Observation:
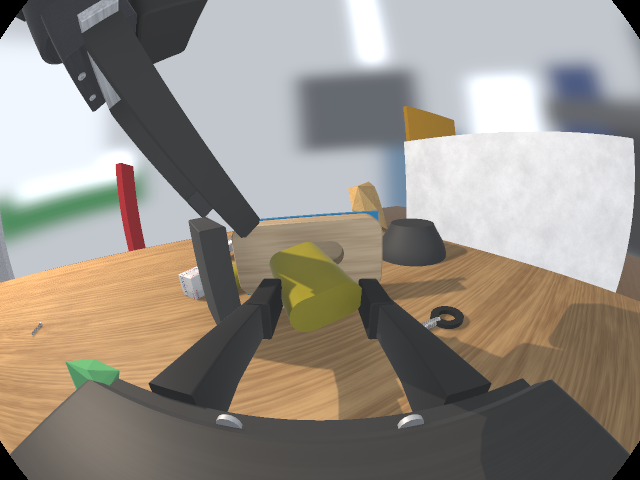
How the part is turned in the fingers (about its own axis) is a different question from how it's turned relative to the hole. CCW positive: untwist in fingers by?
-14.9°

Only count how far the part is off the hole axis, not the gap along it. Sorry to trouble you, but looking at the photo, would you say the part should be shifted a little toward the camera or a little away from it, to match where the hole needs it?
toward

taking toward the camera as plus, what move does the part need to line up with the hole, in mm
+3.3 mm

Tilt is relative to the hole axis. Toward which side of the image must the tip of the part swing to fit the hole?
Right

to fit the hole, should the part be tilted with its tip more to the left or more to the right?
right

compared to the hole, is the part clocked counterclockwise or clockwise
counterclockwise

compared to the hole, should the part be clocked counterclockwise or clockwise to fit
clockwise

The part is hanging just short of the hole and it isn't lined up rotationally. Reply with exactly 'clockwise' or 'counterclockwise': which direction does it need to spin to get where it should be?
clockwise

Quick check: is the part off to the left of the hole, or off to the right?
It's off to the left.
